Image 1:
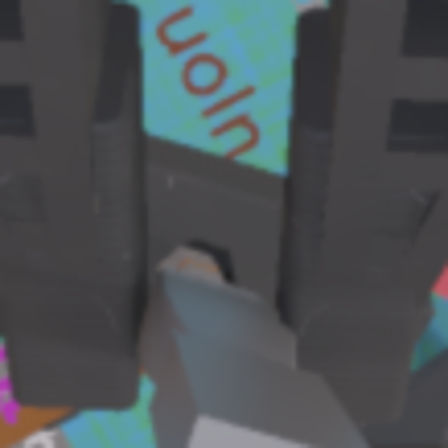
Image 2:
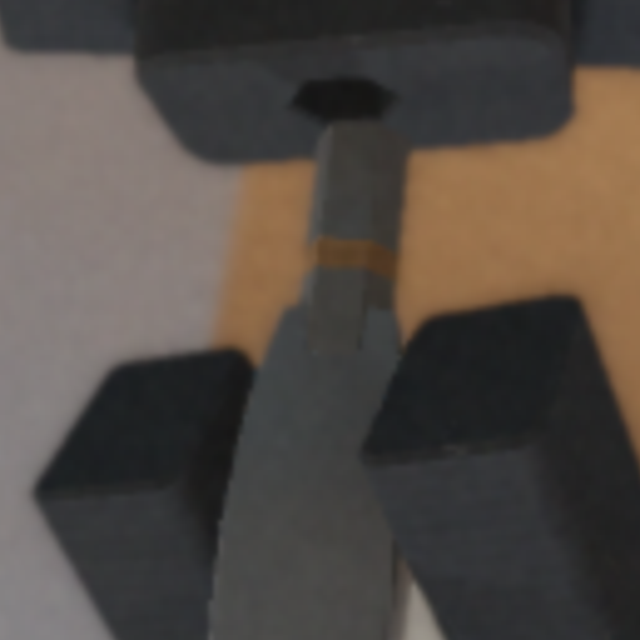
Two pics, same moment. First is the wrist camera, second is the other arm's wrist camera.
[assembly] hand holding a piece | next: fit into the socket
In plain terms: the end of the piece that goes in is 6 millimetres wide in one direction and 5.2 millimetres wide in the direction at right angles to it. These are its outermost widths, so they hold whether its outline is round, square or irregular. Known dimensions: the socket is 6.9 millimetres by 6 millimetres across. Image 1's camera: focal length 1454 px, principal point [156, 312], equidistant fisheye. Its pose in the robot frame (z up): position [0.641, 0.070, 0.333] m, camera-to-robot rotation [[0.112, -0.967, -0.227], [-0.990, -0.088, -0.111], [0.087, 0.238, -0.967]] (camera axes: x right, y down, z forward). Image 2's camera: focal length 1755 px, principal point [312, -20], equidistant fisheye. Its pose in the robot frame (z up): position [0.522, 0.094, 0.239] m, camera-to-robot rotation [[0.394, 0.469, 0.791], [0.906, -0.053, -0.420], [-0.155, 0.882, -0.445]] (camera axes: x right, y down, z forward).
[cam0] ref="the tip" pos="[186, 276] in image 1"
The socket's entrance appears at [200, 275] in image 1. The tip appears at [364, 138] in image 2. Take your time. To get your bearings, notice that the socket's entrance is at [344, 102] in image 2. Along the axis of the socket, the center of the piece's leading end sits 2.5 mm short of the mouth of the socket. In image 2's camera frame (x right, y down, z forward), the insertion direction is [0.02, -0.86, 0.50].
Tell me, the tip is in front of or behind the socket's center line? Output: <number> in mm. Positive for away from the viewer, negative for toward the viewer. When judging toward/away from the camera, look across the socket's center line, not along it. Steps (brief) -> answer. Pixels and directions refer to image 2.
Tip at [364, 138], socket at [344, 102]
Gap along the axis ≈ 2.5 mm
Pushed straight in, it lands at [364, 101]
Its miss has a component of 1.6 px toward the viewer
Scale that way ≈ 7.16 px/mm
Offset = 1.6 / 7.16 = 0.2 mm
Final answer: -0.2

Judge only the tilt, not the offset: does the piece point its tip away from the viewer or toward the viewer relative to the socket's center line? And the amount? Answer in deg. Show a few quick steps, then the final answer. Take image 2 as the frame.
If it were straight, the piece would be seen about 65° from end-on
It's seen about 69° from end-on
Its rear end leans 69 - 65 = 4° away from the viewer, so its tip points toward the viewer
Final answer: 4° toward

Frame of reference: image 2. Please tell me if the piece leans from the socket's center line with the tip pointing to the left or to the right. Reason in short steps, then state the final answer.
Tip at [364, 138]
20 mm back along its center line: [329, 459]
If it were straight, that would be at [363, 455]
The difference has a component of 34.2 px to the left
At about 17.4 px/mm, that's 34.2 / 17.4 = 2.0 mm
Its rear end leans asin(2.0 / 20) = 6° that way, so its tip points to the right
Final answer: Right

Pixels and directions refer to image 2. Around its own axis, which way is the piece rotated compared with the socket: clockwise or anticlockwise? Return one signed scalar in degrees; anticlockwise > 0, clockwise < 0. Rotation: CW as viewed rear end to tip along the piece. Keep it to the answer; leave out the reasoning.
-1
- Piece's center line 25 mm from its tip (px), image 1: [211, 334]
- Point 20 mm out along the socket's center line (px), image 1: [192, 322]
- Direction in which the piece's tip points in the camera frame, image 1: [-0.06, -0.21, 0.98]
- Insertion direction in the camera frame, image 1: [0.06, -0.22, 0.97]
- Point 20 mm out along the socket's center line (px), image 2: [341, 414]
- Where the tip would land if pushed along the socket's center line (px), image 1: [187, 270]

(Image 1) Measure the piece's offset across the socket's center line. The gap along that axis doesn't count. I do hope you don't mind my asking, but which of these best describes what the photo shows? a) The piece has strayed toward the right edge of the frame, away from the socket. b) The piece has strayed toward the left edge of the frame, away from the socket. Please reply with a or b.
b
